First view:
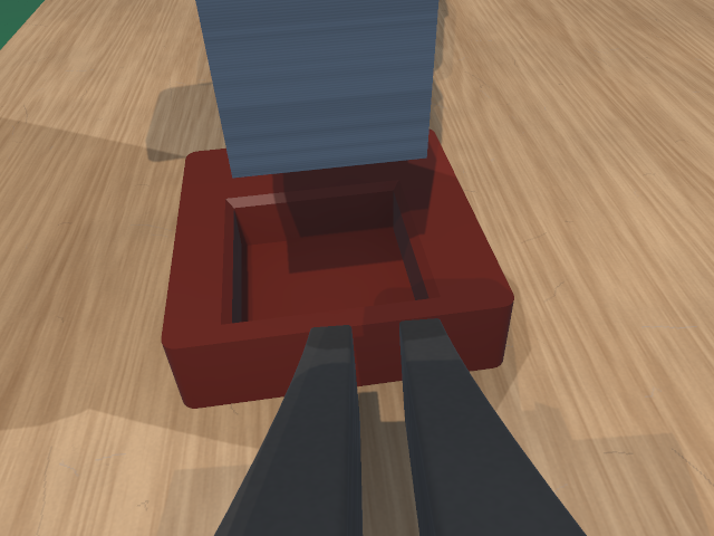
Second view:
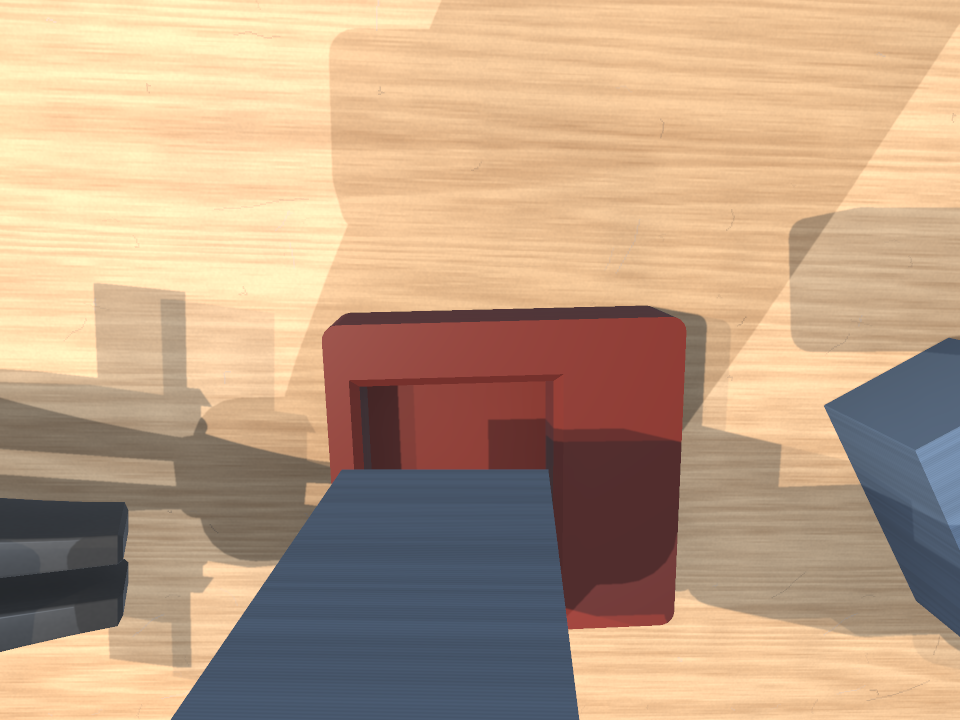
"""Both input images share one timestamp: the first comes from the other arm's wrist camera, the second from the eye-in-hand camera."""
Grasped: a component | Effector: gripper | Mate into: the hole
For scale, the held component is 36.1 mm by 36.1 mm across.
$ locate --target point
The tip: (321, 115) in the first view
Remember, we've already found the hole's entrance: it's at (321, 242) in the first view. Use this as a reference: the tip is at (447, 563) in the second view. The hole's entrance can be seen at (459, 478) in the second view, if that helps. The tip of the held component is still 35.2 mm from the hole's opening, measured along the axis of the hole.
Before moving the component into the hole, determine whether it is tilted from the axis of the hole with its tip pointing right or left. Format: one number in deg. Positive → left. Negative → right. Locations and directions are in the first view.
0
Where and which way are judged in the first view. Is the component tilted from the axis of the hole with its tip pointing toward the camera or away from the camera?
away
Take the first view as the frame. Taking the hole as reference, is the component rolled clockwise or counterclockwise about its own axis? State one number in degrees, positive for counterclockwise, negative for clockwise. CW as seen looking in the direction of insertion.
0
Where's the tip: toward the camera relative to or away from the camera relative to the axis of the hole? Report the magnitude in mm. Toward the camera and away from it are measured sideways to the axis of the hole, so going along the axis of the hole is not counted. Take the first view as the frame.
toward, 2.7 mm
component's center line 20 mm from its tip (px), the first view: (314, 19)
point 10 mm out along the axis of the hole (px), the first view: (318, 209)
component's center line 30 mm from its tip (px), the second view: (425, 672)
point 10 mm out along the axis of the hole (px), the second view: (460, 495)
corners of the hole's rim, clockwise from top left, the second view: (358, 388), (554, 383), (554, 562), (368, 569)
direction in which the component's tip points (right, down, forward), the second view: [0.05, -0.21, 0.98]
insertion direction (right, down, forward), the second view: [-0.05, -0.20, 0.98]
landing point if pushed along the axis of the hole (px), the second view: (447, 488)
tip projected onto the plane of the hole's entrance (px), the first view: (331, 248)
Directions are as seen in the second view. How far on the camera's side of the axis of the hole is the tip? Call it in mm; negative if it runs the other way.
-2.3
